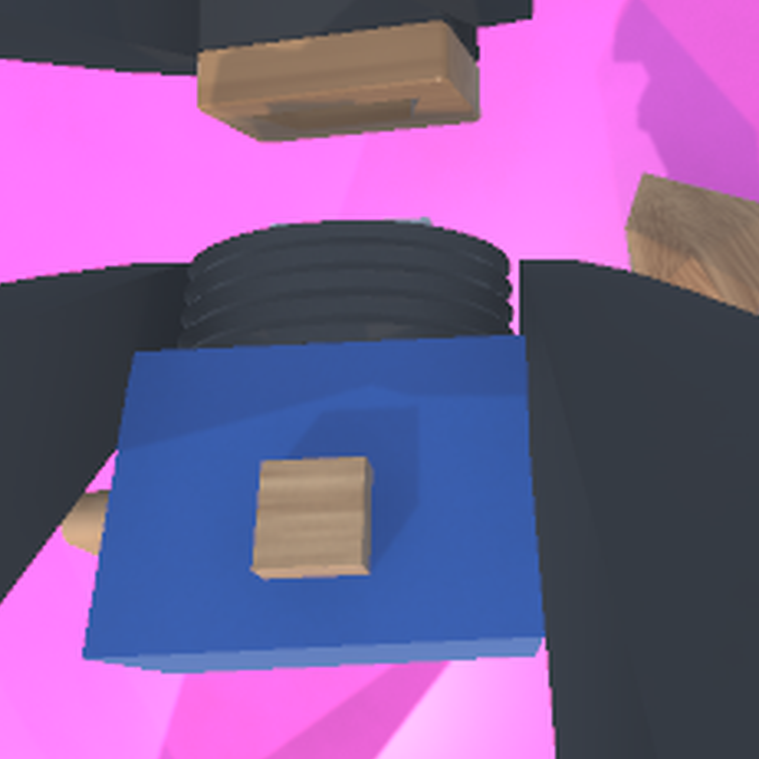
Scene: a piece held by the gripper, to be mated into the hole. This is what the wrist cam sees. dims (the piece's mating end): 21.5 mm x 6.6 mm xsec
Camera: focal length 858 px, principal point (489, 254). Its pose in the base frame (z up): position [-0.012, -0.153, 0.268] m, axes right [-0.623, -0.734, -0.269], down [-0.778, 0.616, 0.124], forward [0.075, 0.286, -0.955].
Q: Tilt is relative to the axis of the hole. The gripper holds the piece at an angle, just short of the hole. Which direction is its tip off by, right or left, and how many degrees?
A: Right, 2.2 degrees
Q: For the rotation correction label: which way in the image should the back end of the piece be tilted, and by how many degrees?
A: Right, 2.2°
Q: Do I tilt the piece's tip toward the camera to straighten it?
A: Yes.
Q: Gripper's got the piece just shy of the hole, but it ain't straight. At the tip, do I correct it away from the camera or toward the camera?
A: Toward
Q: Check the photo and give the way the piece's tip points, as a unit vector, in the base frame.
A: [0.74, -0.37, -0.56]
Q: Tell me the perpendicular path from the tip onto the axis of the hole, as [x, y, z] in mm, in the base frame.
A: [0.4, -2.4, 6.1]
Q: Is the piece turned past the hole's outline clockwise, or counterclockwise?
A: clockwise
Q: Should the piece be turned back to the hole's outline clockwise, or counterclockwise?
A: counterclockwise
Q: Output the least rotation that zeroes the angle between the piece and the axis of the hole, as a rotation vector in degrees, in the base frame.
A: [-12, -15, -7]
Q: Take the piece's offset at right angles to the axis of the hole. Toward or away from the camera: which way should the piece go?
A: Toward the camera
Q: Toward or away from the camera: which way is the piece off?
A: Away from the camera
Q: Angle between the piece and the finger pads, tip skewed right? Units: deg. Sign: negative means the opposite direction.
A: -2.0
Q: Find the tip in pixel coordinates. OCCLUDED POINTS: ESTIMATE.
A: (353, 232)
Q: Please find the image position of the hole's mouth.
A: (343, 116)
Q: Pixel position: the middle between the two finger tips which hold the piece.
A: (358, 296)
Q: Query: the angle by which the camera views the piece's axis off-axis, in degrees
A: 59.5°
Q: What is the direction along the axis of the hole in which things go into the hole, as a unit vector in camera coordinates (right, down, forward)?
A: [-0.03, -0.99, 0.15]
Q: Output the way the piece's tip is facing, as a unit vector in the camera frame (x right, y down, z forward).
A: [-0.04, -0.87, 0.49]
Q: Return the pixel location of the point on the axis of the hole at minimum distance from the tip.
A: (343, 223)
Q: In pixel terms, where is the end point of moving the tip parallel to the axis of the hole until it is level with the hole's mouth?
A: (352, 131)
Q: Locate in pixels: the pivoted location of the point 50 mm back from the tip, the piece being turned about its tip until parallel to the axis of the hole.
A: (354, 629)
